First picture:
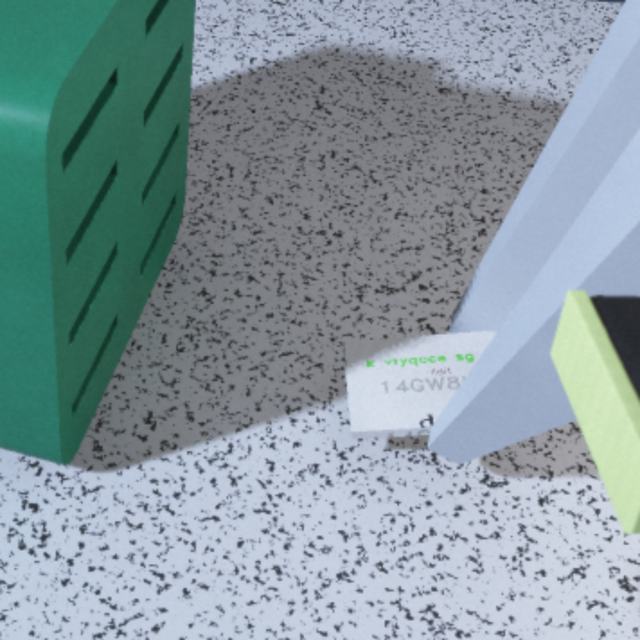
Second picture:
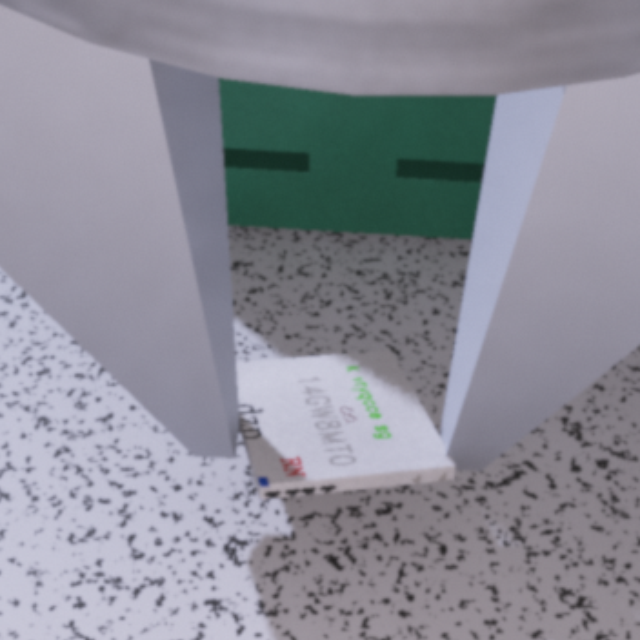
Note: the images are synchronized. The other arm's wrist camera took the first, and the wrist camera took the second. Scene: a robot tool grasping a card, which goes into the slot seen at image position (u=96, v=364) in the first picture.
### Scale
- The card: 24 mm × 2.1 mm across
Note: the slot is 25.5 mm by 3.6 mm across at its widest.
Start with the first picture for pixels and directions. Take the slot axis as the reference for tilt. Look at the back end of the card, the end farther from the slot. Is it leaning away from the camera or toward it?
Away
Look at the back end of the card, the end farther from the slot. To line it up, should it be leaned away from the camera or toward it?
Toward it
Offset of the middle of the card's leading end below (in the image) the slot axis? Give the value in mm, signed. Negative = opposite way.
-7
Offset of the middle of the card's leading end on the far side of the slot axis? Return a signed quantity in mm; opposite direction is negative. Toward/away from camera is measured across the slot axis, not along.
15
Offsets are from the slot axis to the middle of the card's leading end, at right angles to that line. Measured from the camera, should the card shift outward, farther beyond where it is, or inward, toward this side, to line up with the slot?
Inward
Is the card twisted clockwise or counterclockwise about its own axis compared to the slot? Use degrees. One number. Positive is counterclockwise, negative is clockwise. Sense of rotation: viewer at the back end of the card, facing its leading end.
0
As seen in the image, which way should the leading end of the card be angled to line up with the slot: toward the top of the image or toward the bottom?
top
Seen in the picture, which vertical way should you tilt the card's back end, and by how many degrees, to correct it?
Down, 18°
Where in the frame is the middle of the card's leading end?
(347, 388)
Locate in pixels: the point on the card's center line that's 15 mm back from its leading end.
(427, 383)
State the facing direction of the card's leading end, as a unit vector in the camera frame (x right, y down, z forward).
[-0.98, 0.08, 0.19]
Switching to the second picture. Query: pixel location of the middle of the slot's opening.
(233, 158)
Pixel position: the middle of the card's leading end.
(308, 362)
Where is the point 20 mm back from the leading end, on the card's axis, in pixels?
(338, 432)
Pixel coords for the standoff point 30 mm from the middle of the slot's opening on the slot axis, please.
(211, 255)
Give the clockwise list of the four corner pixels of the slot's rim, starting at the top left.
(156, 144), (309, 153), (308, 172), (157, 163)
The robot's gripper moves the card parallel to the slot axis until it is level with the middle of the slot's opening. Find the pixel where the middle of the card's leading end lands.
(323, 200)
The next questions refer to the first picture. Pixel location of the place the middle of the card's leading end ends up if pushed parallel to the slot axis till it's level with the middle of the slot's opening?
(121, 335)
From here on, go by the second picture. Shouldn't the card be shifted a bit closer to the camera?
Yes
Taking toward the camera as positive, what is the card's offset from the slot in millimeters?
-5 mm
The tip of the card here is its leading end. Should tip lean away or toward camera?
toward
